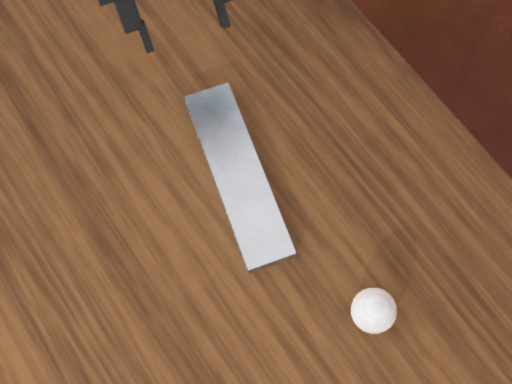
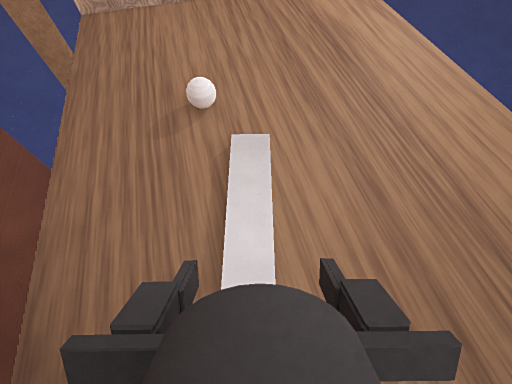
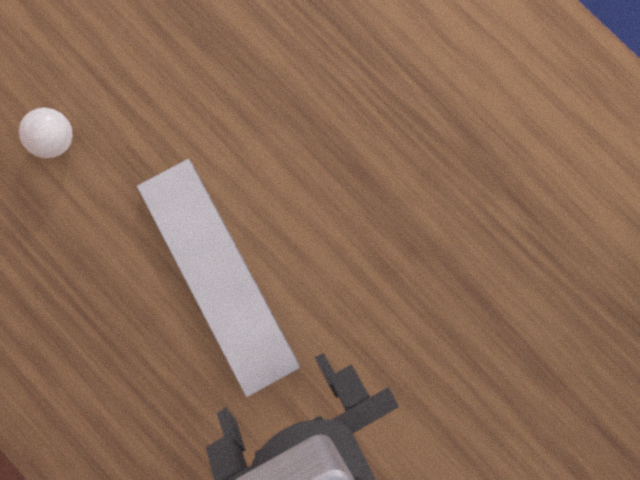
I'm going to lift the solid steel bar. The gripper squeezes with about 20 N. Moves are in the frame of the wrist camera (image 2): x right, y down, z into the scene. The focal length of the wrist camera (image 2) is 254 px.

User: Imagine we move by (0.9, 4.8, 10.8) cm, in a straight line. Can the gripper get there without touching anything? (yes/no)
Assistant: no

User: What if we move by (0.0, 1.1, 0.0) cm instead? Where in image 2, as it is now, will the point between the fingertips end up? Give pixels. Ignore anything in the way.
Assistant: (258, 294)

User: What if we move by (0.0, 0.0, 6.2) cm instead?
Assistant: (257, 244)

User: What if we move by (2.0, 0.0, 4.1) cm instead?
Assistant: (289, 251)

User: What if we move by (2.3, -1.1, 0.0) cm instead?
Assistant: (305, 249)

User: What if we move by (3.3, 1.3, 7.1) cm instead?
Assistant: (301, 260)

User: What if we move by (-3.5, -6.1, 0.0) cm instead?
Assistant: (185, 143)

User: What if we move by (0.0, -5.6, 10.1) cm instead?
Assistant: (257, 171)
